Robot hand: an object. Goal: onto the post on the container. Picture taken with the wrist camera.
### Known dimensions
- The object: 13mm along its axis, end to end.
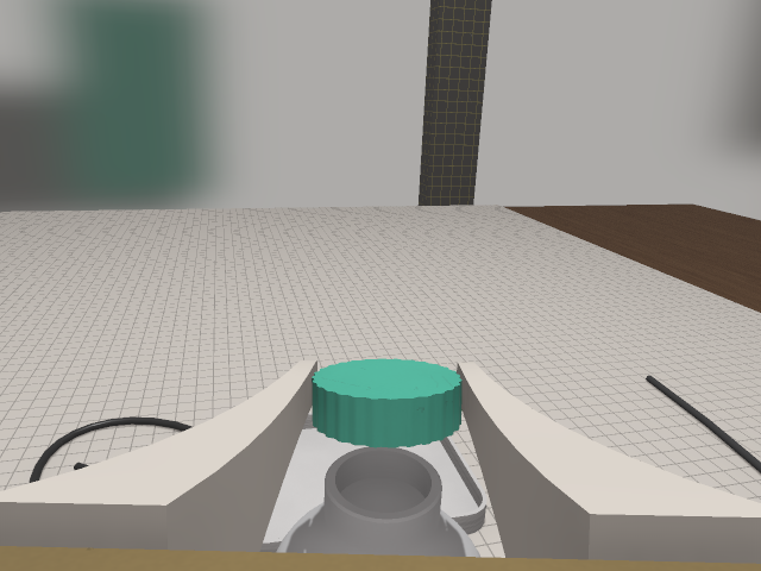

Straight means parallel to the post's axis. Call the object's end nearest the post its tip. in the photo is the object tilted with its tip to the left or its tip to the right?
right
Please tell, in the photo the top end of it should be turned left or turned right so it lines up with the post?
right
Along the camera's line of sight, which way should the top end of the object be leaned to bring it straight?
Toward the camera
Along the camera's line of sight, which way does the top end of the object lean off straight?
Away from the camera
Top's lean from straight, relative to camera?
12.2° away from the camera.
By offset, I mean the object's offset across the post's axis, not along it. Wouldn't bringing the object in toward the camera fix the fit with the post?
No
